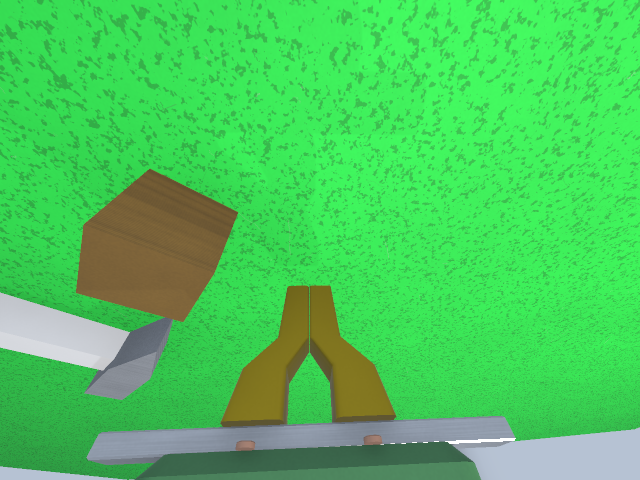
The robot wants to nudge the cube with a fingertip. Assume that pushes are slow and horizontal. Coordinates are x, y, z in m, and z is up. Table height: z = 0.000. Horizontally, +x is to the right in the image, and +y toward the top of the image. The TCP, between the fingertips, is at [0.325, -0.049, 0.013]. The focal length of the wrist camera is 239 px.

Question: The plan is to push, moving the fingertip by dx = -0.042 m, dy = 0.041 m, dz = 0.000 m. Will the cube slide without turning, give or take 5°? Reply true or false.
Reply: false

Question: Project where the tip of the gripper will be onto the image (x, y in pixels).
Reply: [183, 227]

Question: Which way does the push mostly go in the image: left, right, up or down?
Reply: left

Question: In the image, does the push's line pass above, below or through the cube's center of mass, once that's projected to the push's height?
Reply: Above it

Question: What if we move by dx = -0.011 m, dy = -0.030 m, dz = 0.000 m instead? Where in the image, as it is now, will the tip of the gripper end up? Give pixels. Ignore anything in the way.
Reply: [291, 329]

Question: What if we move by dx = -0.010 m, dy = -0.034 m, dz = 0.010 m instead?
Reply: [291, 352]

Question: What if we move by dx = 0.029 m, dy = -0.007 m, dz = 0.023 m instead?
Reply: [379, 349]

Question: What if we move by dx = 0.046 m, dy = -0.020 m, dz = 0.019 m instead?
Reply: [408, 351]

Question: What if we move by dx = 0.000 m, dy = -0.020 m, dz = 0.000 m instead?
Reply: [310, 318]

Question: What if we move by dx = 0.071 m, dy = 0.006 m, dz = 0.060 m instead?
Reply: [572, 459]
